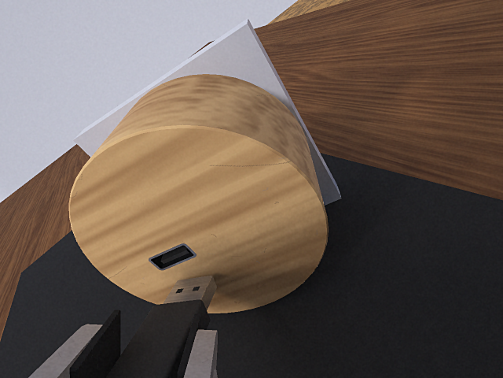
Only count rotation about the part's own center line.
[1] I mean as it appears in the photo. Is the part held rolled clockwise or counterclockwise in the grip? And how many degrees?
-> Counterclockwise, 20°
